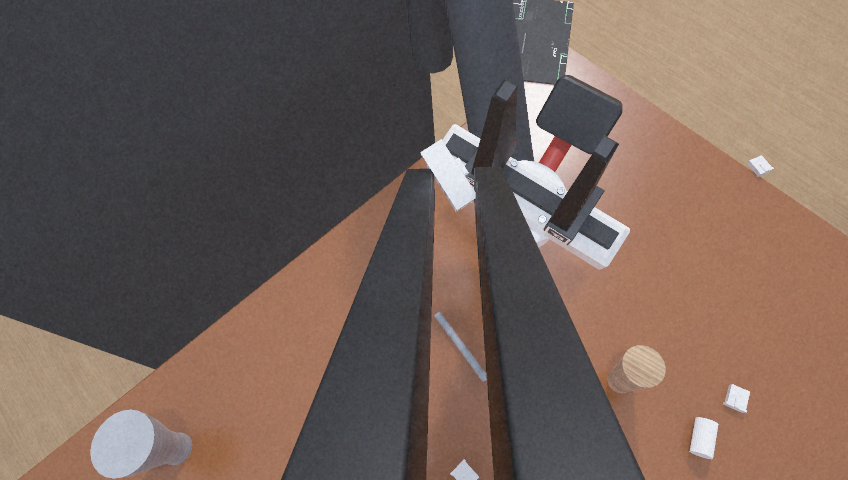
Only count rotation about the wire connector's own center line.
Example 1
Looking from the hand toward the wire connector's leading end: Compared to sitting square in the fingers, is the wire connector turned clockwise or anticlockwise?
Anticlockwise
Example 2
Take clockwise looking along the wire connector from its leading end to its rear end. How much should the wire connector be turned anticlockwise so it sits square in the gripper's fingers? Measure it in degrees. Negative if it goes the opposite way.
31
